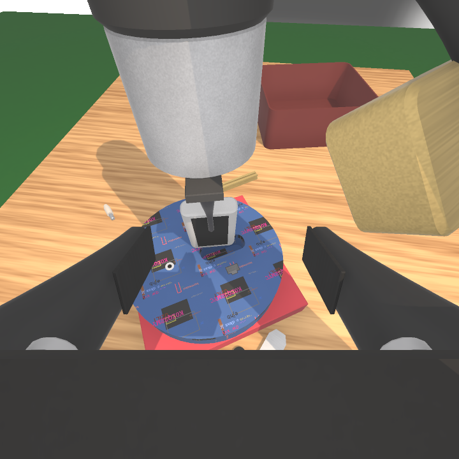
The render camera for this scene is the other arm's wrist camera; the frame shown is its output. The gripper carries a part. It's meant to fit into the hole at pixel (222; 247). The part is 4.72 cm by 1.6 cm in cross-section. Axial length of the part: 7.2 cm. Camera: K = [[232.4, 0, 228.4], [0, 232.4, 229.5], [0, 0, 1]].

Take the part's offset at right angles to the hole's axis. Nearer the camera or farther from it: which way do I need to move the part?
Nearer the camera.
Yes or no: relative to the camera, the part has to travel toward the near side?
Yes
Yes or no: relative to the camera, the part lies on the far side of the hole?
Yes
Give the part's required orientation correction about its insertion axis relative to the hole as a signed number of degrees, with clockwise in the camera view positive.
-17°
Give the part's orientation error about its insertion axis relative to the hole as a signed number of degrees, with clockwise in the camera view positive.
17°
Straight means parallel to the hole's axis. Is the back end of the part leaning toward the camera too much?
Yes
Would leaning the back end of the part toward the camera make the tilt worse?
Yes
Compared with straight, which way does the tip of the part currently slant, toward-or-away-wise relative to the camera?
Away from the camera
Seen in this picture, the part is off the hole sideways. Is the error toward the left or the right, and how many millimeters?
Toward the left, 10.1 mm
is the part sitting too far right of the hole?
no
